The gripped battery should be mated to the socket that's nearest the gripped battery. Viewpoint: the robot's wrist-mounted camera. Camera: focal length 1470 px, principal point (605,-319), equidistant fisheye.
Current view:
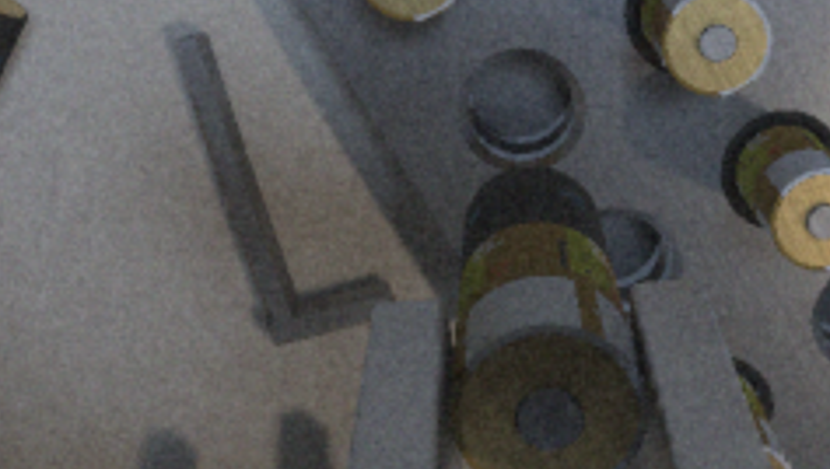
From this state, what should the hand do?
It's lined up and straight, so guide it straight in.
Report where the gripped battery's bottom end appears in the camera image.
(532,229)
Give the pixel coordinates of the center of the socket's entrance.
(521,111)
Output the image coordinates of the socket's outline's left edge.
(467,111)
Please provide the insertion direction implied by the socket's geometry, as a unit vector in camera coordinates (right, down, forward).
[-0.07, 0.09, 0.99]
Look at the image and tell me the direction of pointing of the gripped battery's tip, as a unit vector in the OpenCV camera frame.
[-0.07, 0.10, 0.99]
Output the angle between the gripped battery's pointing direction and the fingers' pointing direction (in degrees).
5.7 deg
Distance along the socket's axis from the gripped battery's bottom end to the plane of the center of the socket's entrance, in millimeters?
Hard to tell when looking along the axis: probably 60 to 89 mm. A look from the side would settle it.
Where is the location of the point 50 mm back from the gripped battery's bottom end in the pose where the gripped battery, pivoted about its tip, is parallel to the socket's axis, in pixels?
(544,362)
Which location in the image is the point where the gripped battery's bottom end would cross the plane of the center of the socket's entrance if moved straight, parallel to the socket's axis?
(521,111)
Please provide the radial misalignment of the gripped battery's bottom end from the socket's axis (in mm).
0 mm
